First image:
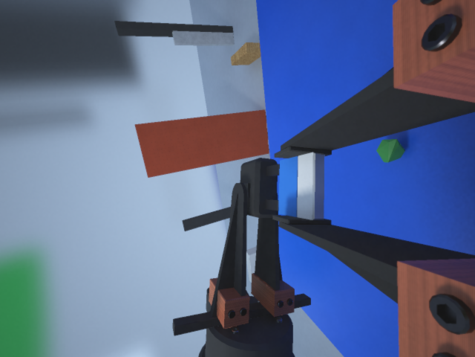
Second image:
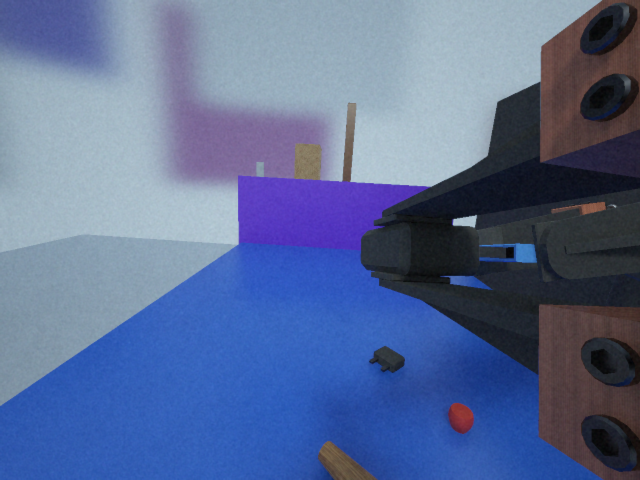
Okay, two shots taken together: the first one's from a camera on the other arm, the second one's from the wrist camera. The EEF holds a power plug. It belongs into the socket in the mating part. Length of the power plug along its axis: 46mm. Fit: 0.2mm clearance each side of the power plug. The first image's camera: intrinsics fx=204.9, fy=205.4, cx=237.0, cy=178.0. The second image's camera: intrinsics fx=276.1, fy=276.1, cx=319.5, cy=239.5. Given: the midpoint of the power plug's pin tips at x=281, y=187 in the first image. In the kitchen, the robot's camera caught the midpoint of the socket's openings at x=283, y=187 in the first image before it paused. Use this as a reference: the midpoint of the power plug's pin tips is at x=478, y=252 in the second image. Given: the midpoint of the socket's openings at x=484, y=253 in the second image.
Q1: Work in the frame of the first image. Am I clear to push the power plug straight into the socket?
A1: Yes. It's lined up and straight, so push it straight in.
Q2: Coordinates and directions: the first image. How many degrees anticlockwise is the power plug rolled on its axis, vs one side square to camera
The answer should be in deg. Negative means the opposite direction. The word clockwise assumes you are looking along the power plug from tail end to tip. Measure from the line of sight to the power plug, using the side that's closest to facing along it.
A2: 5
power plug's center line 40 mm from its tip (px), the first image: x=252, y=188
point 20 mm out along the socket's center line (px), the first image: x=266, y=187
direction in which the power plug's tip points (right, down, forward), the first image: [0.37, -0.06, -0.93]
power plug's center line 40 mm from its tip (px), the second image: x=392, y=249
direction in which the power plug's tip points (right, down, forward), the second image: [0.98, 0.04, 0.21]
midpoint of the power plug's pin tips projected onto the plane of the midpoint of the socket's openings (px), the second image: x=484, y=253
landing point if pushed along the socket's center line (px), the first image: x=283, y=187
